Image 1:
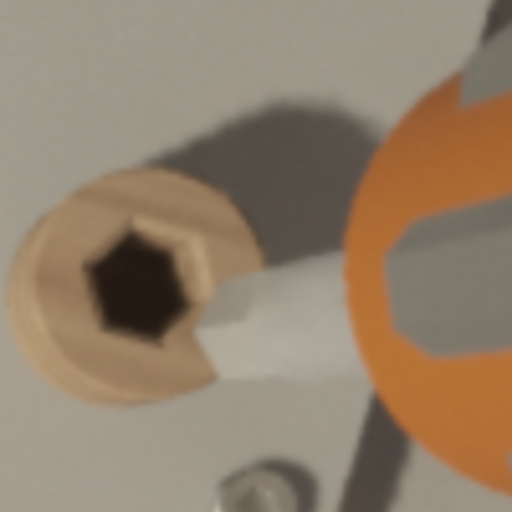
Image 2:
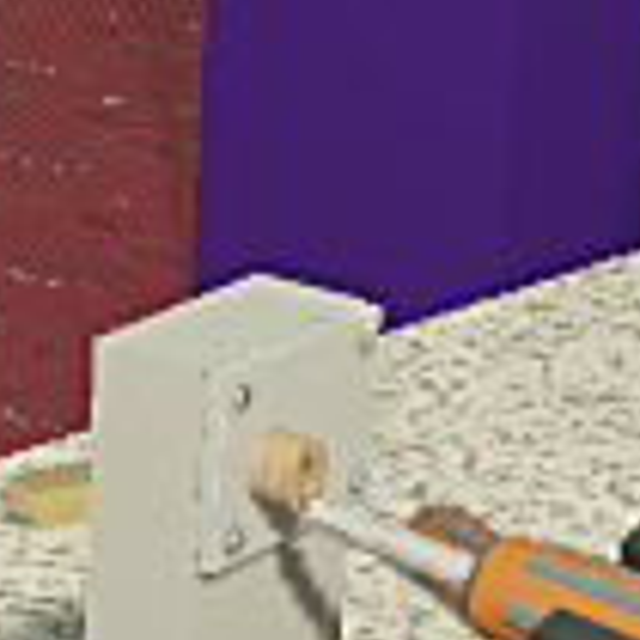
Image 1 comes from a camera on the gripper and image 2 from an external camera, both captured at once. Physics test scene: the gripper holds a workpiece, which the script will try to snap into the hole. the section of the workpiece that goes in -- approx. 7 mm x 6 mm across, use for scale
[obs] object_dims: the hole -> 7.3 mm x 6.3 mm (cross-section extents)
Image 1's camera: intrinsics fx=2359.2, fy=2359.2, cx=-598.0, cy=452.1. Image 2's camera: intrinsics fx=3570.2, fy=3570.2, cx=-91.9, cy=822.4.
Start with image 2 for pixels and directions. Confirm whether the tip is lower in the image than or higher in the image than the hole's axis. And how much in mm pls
Lower, 6 mm
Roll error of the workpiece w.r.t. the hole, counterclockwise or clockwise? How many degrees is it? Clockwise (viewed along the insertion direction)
Counterclockwise, 17°
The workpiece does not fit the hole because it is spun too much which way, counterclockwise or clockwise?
counterclockwise
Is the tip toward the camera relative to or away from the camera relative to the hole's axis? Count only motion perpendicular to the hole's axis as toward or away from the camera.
Away
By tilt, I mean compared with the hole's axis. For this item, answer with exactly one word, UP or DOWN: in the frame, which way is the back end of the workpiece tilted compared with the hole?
DOWN
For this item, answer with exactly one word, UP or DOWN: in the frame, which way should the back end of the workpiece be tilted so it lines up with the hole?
UP
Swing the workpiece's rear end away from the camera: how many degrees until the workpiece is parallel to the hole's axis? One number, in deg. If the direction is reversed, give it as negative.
-3
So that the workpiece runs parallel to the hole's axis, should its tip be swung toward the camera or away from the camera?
Away
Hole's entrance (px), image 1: (149, 282)
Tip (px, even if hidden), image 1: (247, 331)
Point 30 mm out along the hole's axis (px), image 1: (277, 221)
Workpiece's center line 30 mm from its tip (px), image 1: (464, 292)
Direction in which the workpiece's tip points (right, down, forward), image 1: [0.01, 0.01, 1.00]
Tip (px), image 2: (313, 512)
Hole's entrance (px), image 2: (308, 477)
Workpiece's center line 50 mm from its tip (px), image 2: (538, 601)
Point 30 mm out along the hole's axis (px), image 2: (442, 515)
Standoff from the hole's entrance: 3 mm
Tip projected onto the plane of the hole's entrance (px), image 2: (301, 508)
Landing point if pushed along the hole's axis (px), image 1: (237, 334)
